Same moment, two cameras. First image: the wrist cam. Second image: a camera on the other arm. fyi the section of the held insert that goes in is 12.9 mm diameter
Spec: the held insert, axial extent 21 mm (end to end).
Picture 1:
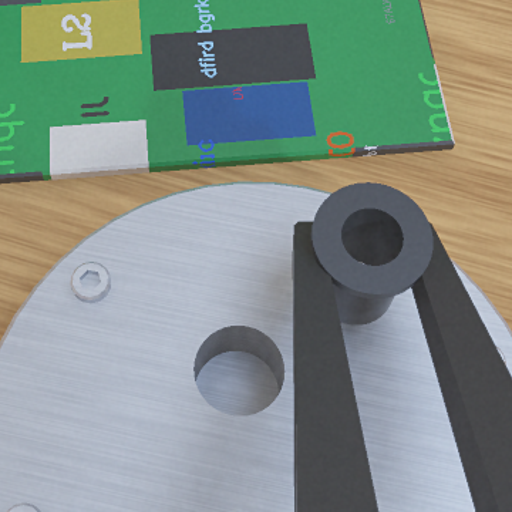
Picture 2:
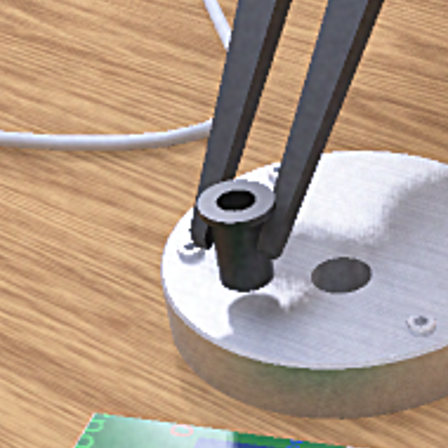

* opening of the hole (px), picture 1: (239, 369)
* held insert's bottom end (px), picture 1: (353, 286)
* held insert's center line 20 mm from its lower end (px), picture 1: (371, 239)
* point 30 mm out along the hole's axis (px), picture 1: (245, 309)
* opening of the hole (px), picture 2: (341, 275)
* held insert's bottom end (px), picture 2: (247, 275)
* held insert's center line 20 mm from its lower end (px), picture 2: (236, 203)
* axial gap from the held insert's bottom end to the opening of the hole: 5.0 mm
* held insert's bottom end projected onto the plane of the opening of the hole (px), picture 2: (249, 292)
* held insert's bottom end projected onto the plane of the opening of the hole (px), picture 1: (349, 297)
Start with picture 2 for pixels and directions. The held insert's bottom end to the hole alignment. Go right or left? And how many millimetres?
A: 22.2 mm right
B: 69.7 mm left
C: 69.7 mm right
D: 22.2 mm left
A
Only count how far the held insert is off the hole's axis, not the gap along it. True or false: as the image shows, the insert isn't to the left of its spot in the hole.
False
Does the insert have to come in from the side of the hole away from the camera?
No
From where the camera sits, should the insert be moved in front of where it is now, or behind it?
behind
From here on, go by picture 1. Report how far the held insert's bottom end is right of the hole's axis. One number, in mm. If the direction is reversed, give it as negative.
14.4
